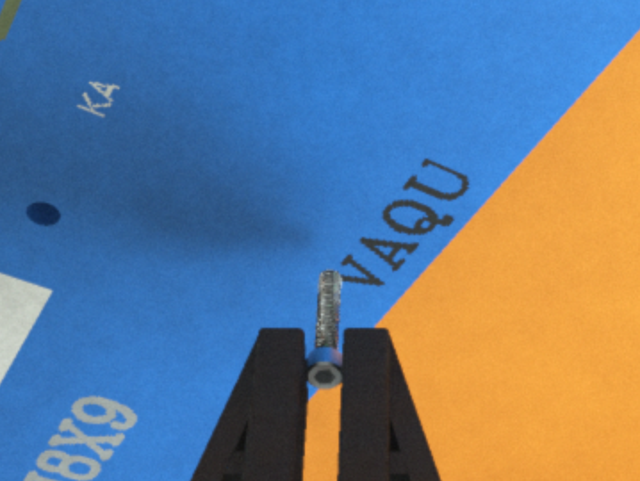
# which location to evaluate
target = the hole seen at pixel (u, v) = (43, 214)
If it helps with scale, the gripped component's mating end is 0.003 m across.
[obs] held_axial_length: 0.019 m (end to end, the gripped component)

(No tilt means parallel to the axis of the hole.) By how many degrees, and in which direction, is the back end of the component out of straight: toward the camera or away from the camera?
9°, toward the camera

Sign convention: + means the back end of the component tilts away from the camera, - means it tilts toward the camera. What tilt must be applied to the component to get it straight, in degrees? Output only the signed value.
+9

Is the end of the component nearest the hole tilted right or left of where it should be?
right

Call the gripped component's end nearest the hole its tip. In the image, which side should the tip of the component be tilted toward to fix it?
Left

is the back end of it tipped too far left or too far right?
left

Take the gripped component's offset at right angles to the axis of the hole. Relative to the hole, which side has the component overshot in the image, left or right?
Right

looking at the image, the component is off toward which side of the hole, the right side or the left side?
the right side
